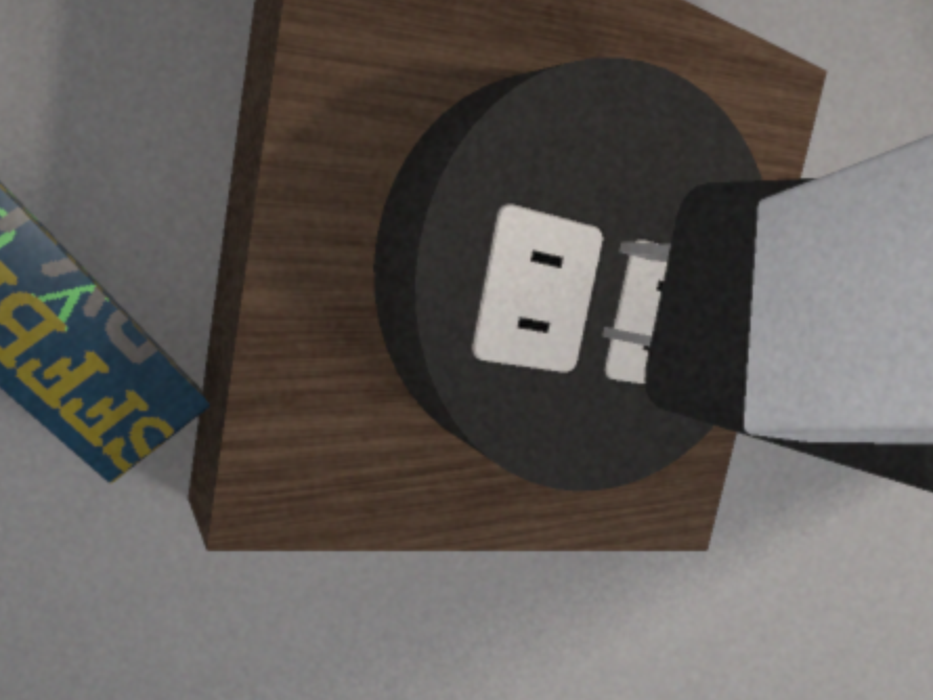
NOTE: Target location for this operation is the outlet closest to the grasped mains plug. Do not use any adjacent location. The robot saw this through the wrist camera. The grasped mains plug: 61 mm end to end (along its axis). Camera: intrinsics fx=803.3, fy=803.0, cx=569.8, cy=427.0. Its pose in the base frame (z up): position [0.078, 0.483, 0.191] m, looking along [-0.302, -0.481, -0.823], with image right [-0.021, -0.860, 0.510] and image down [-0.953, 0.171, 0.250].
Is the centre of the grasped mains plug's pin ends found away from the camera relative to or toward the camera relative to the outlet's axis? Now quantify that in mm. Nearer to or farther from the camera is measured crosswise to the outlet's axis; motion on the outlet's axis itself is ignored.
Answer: toward, 4.9 mm
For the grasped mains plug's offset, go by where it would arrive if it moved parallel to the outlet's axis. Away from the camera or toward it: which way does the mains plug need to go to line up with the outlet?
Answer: away
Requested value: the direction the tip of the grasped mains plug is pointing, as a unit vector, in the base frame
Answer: [-0.03, 0.05, -1.00]
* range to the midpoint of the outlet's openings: 15.6 cm
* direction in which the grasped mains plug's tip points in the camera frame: [-0.55, -0.22, 0.81]
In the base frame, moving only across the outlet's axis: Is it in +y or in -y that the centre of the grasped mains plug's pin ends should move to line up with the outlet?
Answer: -y
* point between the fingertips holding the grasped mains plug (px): [898, 349]
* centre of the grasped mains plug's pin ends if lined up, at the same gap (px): [647, 317]
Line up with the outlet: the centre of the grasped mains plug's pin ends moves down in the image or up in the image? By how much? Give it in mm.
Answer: down, 2.9 mm
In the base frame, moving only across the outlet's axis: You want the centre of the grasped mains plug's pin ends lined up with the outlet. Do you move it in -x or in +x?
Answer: -x
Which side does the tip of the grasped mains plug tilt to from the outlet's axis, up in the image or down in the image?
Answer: down
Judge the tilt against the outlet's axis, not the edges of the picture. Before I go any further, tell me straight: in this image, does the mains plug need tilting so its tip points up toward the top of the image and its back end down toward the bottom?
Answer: Yes
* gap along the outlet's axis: 34.8 mm
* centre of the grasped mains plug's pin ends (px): [626, 293]
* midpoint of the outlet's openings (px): [540, 292]
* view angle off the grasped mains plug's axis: 38°
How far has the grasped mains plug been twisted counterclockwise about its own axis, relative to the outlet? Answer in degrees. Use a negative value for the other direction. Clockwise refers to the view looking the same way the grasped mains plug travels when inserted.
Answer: -1
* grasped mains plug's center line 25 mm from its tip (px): [746, 309]
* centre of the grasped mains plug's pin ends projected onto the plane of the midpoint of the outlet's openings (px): [521, 272]
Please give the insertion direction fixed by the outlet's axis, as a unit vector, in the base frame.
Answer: [0.00, 0.00, -1.00]
